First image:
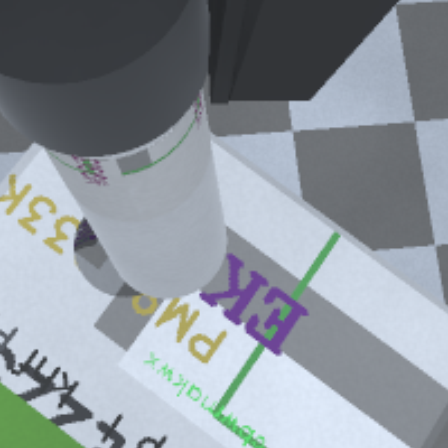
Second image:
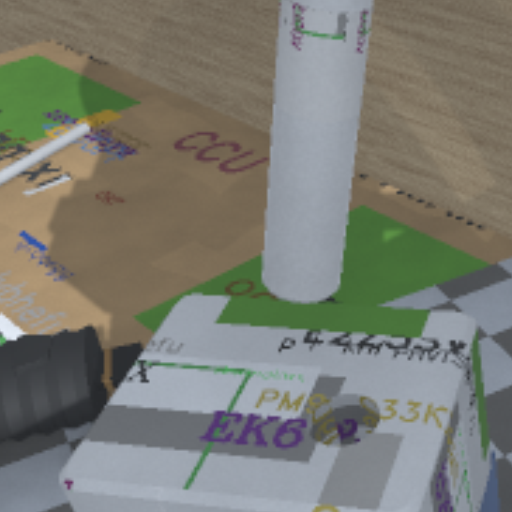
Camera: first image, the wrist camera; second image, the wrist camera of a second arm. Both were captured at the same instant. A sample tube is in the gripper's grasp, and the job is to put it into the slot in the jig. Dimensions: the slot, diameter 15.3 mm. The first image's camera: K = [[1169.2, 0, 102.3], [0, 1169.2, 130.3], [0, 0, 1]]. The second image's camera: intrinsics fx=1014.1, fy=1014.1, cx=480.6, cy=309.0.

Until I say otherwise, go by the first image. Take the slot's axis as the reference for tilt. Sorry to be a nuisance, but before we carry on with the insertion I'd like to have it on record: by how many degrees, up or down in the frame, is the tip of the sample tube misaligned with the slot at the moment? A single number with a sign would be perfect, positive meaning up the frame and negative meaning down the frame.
-1.5°
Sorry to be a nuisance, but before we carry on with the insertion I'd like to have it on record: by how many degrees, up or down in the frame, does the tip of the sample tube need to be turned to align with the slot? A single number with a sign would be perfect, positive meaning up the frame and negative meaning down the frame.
+1.5°
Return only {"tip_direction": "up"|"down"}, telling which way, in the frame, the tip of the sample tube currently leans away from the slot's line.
{"tip_direction": "down"}
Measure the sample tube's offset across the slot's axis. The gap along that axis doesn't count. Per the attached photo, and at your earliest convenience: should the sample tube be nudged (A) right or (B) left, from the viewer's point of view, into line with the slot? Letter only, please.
B
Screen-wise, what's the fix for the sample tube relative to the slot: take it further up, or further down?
Take it further up on the screen.
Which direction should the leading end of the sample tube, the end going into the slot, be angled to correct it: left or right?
left
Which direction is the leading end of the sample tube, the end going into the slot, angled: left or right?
right
